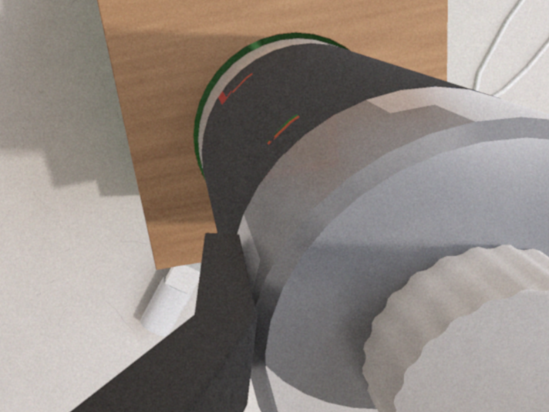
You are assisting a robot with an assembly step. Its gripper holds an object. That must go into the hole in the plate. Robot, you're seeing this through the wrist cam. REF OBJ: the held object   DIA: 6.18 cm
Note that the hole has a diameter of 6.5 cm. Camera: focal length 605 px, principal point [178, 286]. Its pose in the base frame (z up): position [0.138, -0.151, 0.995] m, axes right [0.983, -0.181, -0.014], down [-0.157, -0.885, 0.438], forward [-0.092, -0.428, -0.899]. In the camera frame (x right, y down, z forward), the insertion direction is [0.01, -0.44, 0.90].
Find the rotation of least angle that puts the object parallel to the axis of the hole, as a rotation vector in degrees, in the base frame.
[0, -2, 0]

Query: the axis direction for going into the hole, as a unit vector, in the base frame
[0.00, 0.00, -1.00]

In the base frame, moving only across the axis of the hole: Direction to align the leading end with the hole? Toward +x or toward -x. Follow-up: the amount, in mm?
0 mm

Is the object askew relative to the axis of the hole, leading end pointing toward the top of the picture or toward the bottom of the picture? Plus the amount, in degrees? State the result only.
0°

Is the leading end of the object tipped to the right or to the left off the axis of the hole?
left

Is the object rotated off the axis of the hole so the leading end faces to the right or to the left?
left

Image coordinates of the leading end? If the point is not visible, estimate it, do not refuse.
[289, 136]

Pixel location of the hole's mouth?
[288, 135]

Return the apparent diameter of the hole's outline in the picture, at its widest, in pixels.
199 px

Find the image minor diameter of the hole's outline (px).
184 px

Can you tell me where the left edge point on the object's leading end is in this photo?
[204, 137]

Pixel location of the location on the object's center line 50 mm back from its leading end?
[325, 177]

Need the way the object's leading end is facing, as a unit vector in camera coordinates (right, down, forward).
[-0.02, -0.44, 0.90]

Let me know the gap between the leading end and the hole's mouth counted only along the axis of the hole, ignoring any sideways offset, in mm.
2 mm

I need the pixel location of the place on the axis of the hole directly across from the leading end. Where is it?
[289, 136]

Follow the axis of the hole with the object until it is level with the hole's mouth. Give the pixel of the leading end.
[288, 135]

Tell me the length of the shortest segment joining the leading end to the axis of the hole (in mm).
0 mm
